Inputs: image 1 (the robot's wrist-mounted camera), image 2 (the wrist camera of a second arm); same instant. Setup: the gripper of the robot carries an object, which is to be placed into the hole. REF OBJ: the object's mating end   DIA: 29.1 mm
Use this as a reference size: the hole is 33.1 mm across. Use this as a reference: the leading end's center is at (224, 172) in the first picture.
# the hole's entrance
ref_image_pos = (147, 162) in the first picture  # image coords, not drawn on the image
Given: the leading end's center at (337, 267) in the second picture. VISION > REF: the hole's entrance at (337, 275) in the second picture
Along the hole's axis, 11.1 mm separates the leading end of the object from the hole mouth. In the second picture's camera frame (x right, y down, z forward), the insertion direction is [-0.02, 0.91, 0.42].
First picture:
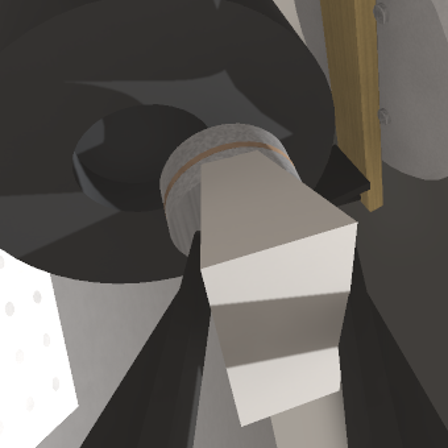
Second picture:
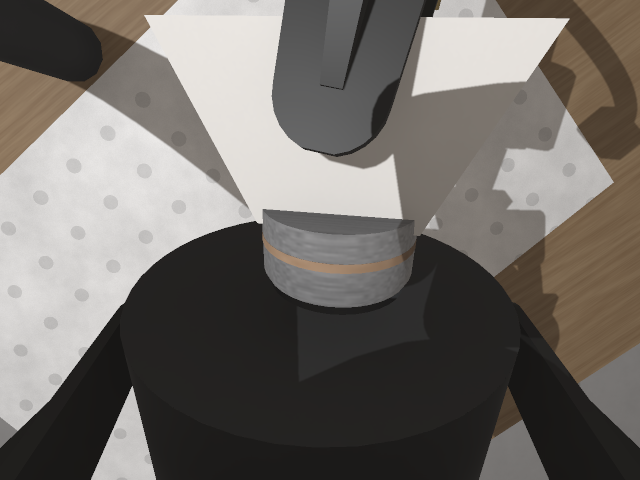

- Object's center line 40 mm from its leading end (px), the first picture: (282, 330)
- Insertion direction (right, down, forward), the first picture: [-0.32, -0.64, 0.70]
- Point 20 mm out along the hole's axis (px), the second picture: (340, 199)
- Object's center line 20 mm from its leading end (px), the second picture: (341, 170)
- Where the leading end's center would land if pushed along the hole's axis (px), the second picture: (335, 313)
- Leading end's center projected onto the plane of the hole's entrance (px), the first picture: (213, 142)

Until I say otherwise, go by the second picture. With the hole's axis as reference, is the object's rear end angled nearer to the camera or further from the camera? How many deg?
0°

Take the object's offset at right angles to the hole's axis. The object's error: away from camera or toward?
Toward the camera.

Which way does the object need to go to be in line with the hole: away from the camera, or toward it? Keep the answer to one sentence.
It needs to go away from the camera.

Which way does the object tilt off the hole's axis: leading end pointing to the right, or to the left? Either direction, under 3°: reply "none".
none
